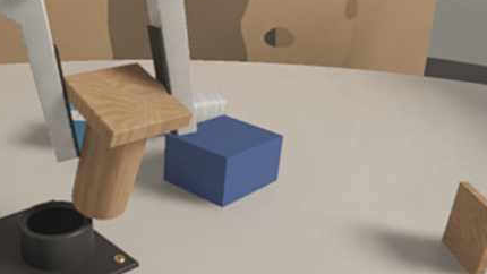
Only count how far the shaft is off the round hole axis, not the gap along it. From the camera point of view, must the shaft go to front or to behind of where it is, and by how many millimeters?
To front, 1.7 mm
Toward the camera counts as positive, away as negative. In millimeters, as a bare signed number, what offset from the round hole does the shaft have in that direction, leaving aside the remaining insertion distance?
-1.7
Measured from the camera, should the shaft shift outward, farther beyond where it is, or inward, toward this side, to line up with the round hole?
Inward
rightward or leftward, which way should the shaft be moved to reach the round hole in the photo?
leftward
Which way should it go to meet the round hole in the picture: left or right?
Left
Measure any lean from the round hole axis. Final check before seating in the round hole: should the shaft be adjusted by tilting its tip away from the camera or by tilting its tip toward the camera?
It should be adjusted by tilting its tip 18.4° toward the camera.
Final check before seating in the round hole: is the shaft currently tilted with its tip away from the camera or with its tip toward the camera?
It is tilted with its tip 18.4° away from the camera.
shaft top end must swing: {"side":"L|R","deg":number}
{"side":"L","deg":10.3}
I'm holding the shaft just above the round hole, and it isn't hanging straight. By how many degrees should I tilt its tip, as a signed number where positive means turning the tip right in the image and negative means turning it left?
10.3°
